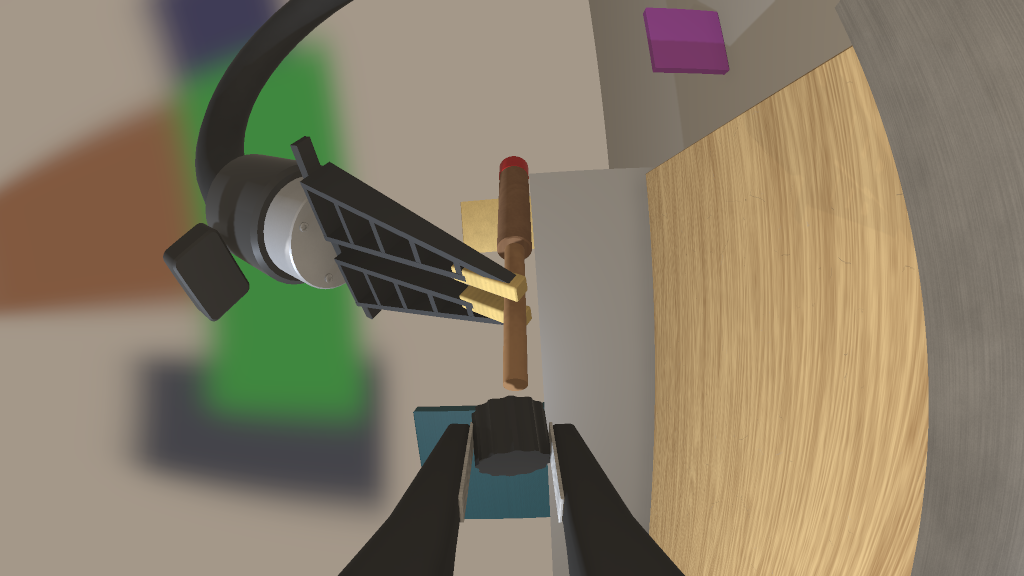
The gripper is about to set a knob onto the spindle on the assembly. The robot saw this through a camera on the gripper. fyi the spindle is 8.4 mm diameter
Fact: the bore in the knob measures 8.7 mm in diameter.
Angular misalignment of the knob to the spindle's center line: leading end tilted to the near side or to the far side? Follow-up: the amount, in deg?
0°
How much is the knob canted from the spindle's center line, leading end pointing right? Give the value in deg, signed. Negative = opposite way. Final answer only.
-6
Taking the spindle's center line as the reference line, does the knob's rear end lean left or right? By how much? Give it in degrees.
Right, 6°
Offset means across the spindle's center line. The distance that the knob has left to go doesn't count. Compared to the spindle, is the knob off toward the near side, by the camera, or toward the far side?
Toward the near side, 2.6 mm.
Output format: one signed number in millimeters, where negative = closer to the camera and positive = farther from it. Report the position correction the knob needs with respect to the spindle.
2.6
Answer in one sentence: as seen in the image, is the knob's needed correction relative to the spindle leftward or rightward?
Its needed correction is rightward.
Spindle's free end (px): (515, 384)
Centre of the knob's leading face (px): (508, 412)
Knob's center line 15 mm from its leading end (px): (513, 456)
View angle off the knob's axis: 64°
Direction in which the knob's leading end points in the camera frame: [-0.10, -0.73, 0.67]
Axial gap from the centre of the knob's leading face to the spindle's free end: 11.6 mm
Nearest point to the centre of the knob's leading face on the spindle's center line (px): (515, 416)
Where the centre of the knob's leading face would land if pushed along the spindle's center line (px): (508, 381)
